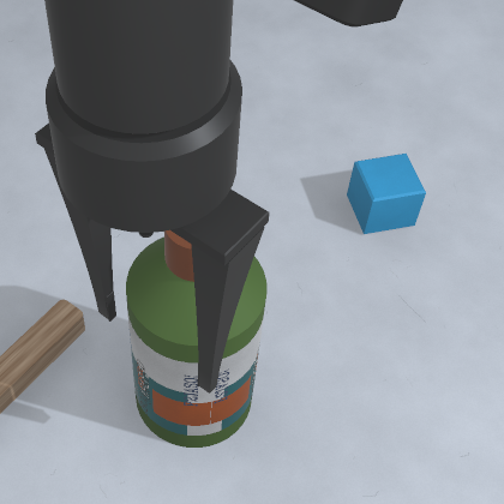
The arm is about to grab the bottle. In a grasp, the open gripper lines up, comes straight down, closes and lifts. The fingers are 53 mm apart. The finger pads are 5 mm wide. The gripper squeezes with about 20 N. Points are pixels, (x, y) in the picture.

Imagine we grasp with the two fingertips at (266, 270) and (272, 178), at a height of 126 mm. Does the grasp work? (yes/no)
no
